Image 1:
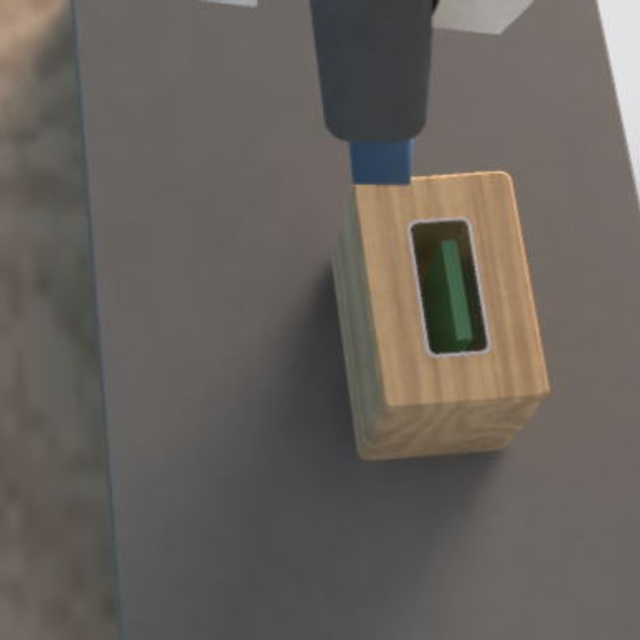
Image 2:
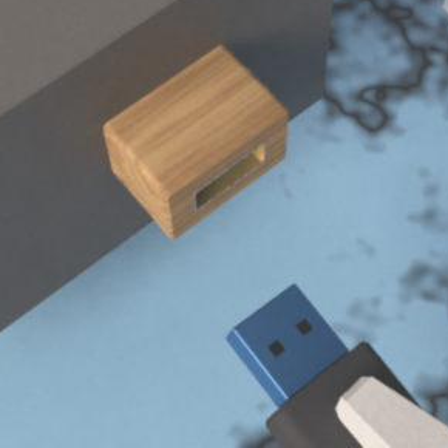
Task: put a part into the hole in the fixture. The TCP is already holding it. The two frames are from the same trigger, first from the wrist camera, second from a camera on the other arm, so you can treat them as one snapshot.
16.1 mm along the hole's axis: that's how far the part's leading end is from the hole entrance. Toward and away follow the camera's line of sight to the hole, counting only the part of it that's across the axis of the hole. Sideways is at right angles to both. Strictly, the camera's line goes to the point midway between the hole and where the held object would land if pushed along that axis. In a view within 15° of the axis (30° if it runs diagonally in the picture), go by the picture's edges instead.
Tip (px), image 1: (387, 118)
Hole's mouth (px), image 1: (448, 286)
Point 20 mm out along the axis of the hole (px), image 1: (502, 176)
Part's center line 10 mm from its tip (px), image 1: (384, 47)
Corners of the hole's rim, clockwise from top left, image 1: (409, 223), (466, 219), (488, 350), (429, 355)
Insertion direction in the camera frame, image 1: [0.01, 0.30, 0.95]
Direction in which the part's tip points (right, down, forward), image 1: [0.18, 0.29, 0.94]
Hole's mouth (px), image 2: (230, 176)
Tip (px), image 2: (259, 310)
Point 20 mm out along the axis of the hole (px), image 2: (323, 277)
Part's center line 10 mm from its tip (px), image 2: (305, 368)
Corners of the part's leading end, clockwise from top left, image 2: (232, 328), (295, 281), (285, 293), (224, 338)
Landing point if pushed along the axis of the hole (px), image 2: (189, 229)
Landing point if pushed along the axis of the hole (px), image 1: (358, 211)
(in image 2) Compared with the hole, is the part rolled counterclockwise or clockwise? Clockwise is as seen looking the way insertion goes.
Clockwise
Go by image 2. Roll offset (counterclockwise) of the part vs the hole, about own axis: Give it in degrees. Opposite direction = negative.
-12
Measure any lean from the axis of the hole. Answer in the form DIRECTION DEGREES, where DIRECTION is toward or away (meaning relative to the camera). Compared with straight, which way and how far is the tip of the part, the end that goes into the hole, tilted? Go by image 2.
toward 10
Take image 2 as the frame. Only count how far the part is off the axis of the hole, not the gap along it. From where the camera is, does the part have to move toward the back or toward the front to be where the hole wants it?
front
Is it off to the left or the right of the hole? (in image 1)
left
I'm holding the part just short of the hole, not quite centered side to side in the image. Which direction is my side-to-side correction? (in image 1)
Rightward.
